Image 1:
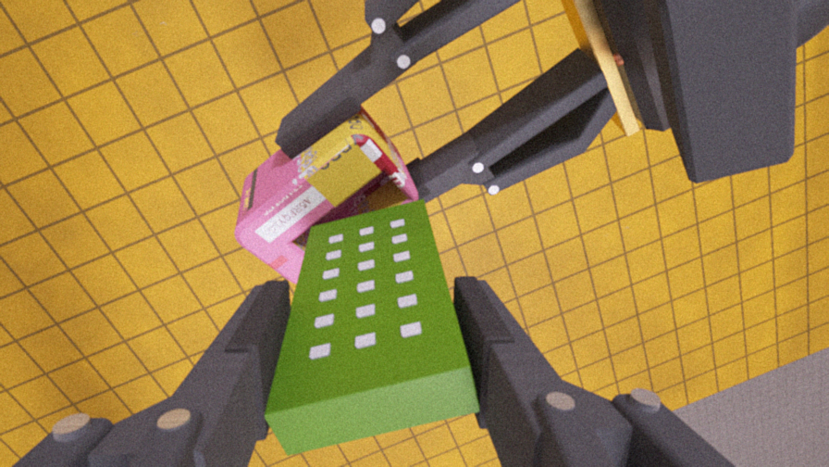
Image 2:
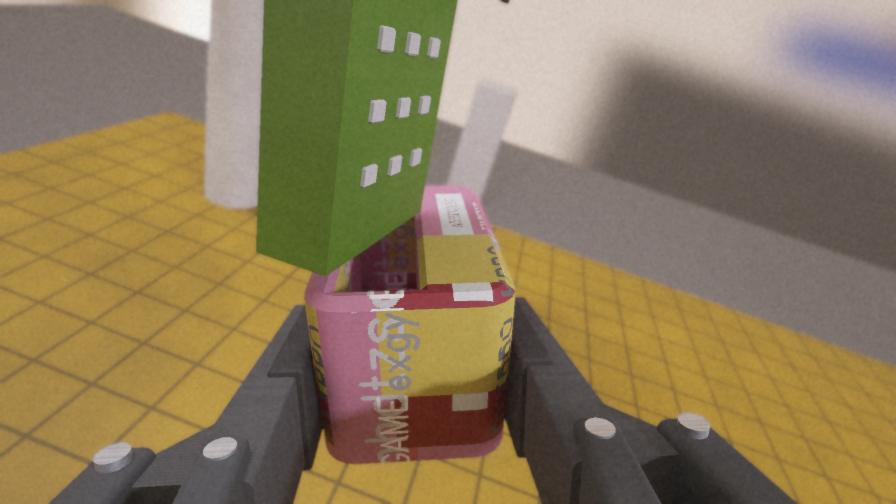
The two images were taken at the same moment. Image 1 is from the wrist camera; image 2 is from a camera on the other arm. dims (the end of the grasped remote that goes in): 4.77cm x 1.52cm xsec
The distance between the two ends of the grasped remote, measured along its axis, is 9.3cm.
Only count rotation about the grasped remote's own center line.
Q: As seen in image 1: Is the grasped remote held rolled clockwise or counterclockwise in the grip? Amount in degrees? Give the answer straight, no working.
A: Counterclockwise, 15°
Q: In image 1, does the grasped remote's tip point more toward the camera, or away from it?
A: Away
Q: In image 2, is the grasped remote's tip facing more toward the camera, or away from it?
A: Away
